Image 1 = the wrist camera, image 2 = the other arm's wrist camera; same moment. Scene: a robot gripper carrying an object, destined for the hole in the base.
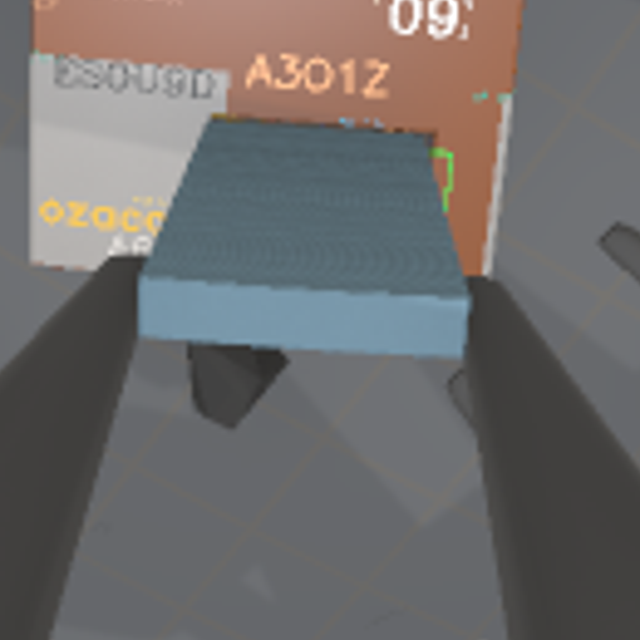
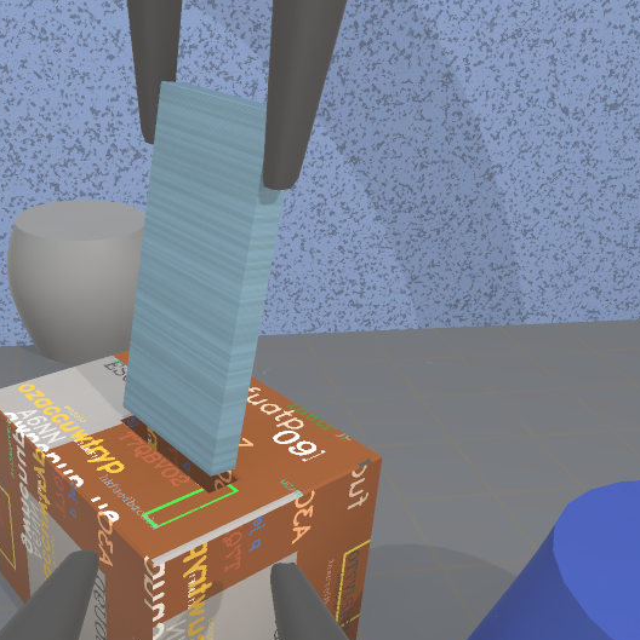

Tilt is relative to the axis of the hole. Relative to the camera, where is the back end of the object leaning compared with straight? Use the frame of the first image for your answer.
Toward the camera
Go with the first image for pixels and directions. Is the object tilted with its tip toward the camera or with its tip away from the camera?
It's tilted 8° with its tip away from the camera.
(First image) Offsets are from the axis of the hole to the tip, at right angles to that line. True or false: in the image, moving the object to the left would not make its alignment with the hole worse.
False
